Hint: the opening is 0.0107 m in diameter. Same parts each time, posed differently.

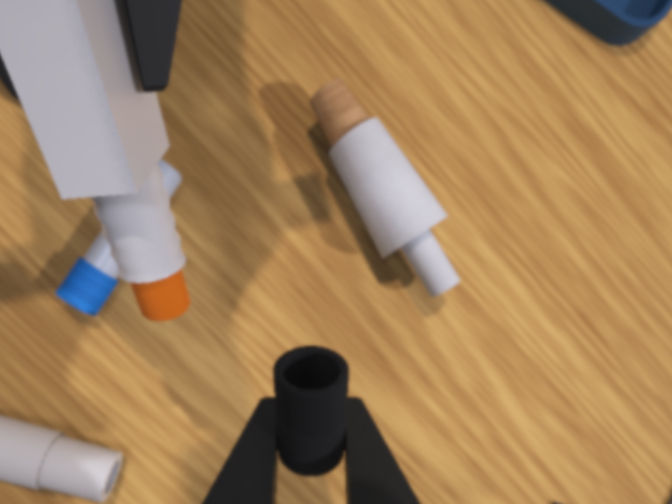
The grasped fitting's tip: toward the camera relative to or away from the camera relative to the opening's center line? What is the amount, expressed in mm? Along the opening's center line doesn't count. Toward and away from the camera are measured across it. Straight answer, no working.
22.8 mm away

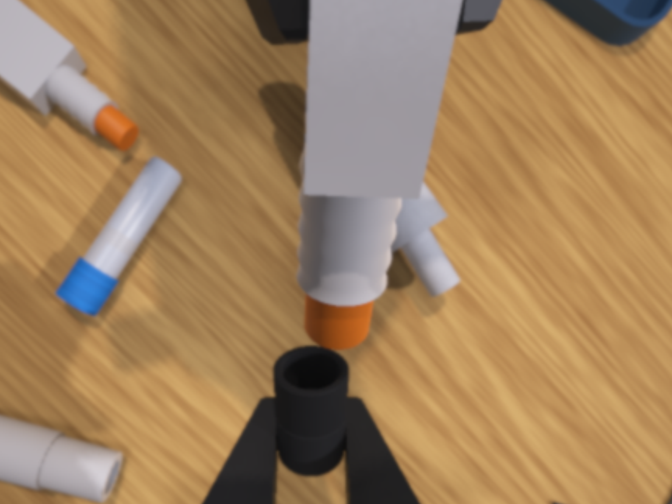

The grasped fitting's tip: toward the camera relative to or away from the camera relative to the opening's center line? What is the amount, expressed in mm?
4.5 mm toward

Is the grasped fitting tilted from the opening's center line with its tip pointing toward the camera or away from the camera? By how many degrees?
6 degrees away

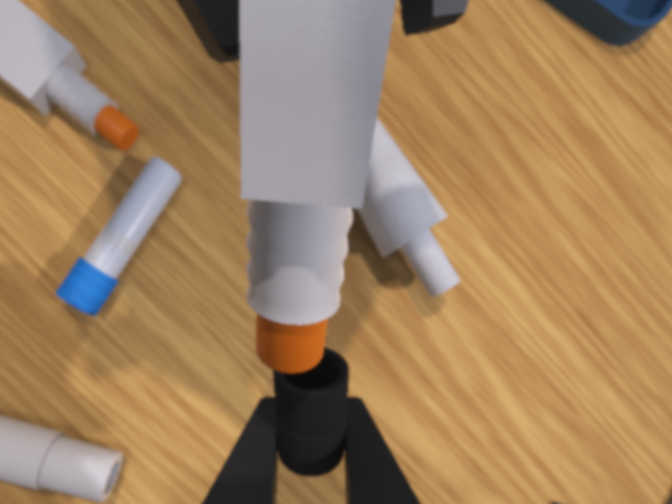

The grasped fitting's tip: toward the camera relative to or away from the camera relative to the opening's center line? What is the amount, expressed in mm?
9.7 mm toward

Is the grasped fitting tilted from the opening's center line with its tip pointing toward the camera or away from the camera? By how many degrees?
1 degree away

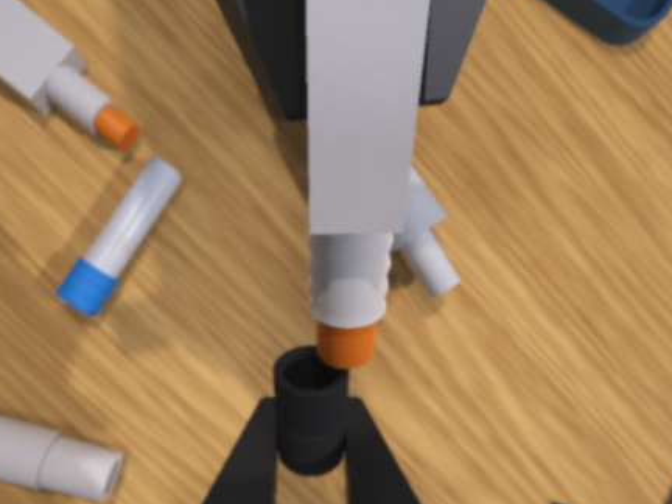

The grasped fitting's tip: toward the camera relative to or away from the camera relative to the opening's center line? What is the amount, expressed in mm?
1.7 mm away

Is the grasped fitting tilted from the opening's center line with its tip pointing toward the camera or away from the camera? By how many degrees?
0 degrees

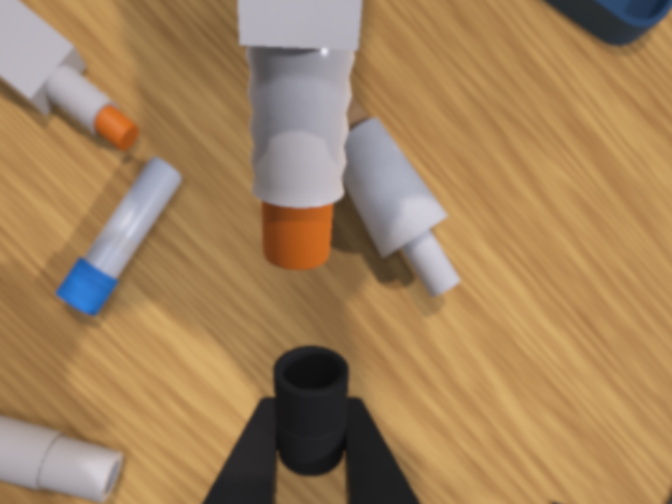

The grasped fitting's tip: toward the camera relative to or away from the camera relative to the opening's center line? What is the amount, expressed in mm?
0.6 mm away

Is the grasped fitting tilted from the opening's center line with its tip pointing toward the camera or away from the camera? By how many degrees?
1 degree toward

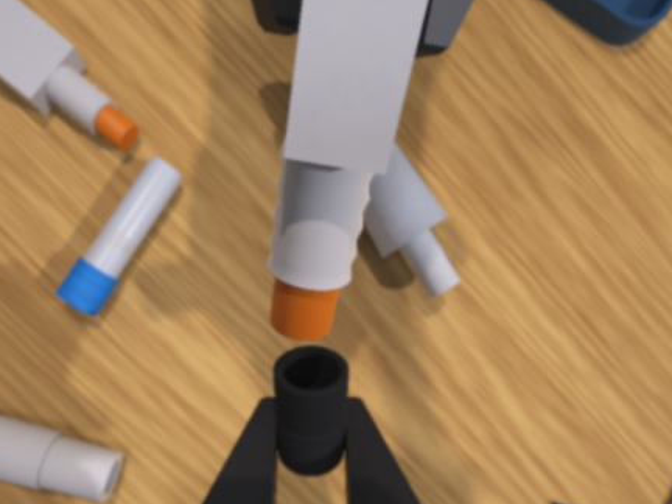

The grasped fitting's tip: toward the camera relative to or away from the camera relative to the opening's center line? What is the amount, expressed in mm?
1.7 mm toward

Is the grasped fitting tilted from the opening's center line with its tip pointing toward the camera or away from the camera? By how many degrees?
4 degrees toward

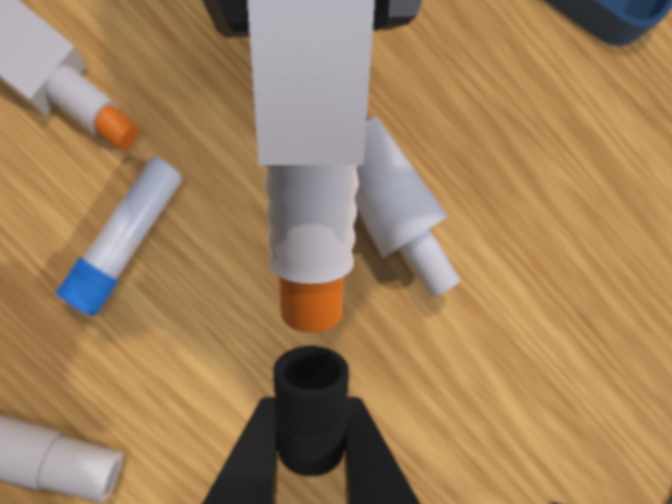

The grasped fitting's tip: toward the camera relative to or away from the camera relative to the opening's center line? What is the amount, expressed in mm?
0.0 mm

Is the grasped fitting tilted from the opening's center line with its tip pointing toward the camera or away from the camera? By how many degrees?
0 degrees

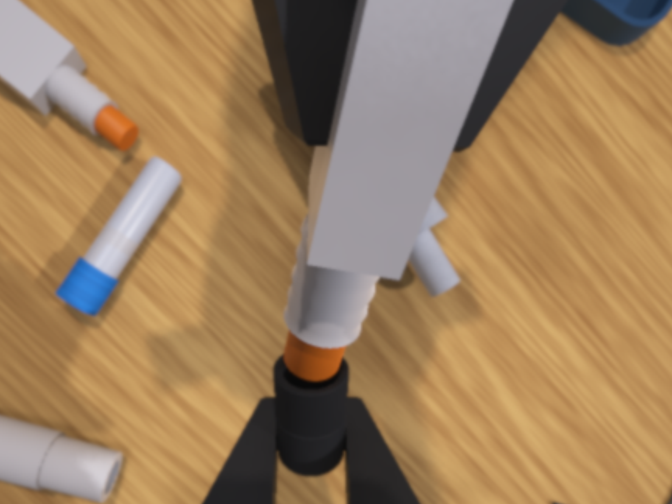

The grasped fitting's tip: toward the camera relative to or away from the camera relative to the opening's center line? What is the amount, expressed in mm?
0.0 mm

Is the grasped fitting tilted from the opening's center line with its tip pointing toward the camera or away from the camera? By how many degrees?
7 degrees away
